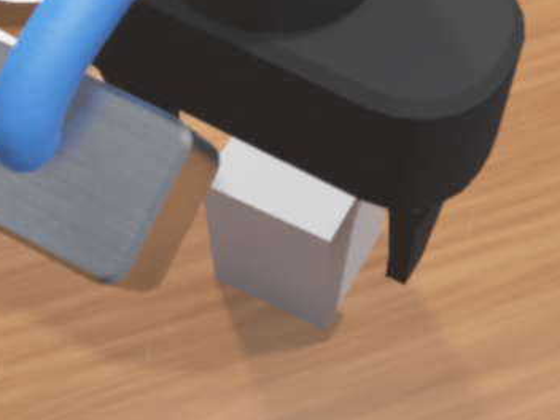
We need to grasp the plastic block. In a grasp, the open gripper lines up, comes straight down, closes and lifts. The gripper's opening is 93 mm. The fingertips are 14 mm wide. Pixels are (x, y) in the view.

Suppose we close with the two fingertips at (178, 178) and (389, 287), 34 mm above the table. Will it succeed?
Yes.
